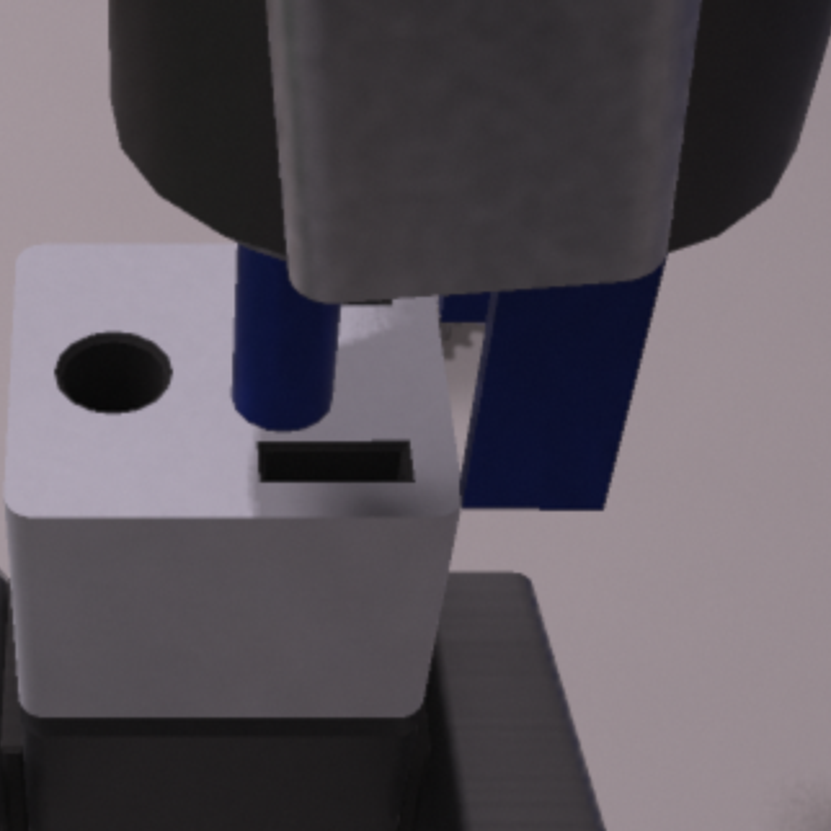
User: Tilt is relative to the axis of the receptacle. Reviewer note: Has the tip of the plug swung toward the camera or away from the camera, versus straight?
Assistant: The tip has swung 1.9° toward the camera.

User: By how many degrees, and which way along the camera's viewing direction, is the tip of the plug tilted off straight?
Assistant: 1.9° toward the camera

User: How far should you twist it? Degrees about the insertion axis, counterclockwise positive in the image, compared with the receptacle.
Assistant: +1.7

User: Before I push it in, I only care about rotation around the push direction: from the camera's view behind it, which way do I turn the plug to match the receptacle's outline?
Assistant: Counterclockwise

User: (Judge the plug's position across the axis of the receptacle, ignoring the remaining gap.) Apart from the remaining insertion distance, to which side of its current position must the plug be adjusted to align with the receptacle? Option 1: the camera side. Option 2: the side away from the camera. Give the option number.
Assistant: 2

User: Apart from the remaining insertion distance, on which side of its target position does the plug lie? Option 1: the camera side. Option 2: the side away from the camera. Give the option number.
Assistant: 1

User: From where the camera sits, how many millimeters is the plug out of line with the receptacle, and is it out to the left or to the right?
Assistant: 8.9 mm, to the right

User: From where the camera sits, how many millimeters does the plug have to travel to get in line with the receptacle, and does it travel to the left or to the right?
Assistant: 8.9 mm, to the left
